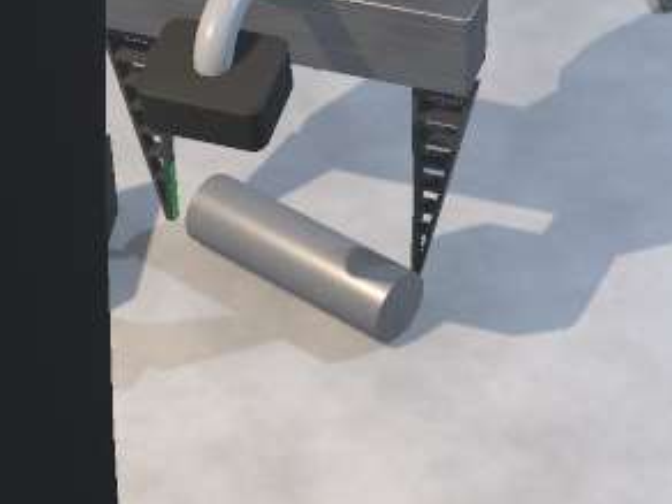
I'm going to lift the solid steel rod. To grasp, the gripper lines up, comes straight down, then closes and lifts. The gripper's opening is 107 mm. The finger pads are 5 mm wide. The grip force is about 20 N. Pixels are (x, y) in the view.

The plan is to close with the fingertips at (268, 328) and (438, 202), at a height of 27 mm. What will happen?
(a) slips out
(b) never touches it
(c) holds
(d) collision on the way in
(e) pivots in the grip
a
